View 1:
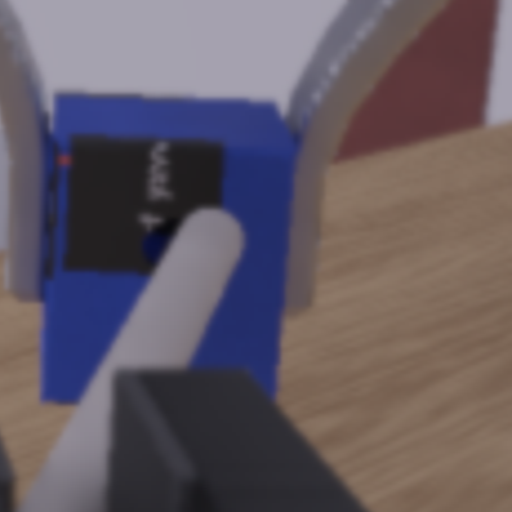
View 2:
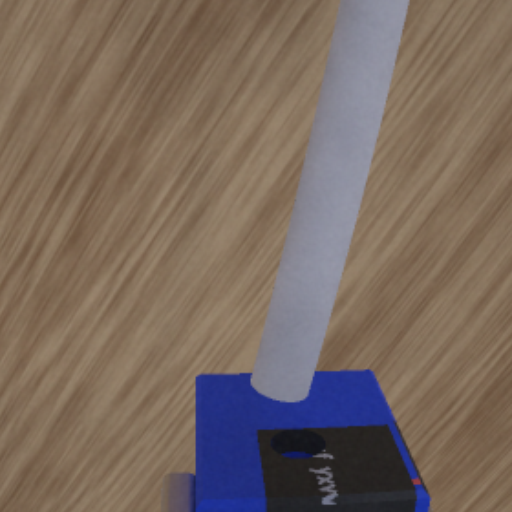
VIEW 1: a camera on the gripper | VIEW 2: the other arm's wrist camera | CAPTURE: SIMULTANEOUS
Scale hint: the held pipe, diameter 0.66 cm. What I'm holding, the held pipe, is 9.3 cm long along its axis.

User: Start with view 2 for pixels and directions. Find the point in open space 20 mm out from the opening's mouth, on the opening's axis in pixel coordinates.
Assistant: (305, 291)

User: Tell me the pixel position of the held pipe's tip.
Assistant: (279, 386)

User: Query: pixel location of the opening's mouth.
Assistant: (298, 443)

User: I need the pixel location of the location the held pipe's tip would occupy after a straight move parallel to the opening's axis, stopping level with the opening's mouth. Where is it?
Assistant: (276, 463)

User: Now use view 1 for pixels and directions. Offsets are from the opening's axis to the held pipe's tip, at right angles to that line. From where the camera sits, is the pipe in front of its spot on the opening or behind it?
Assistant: in front

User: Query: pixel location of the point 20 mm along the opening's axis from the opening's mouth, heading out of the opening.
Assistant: (184, 304)

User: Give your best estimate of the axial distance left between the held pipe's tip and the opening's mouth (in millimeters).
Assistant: 10.4

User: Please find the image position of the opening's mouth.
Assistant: (173, 247)

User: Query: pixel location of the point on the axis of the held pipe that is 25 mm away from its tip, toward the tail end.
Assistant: (175, 307)

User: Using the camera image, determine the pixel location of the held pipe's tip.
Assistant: (211, 238)

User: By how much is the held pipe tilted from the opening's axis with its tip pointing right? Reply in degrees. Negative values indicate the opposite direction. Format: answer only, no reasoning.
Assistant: 11

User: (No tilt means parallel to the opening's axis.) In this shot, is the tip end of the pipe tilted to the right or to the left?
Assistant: It's tilted to the right.

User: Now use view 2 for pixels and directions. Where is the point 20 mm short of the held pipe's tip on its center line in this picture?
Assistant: (324, 216)

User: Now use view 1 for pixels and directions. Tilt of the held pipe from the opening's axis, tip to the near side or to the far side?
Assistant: Far side

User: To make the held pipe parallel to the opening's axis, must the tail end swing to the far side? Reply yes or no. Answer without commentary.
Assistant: Yes

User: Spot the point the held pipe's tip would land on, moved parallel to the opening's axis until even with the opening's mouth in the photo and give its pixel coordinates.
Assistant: (204, 211)

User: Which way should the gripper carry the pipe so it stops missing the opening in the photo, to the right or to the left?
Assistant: It should carry it to the left.

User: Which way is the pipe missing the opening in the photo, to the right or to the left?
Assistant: It's missing it to the right.
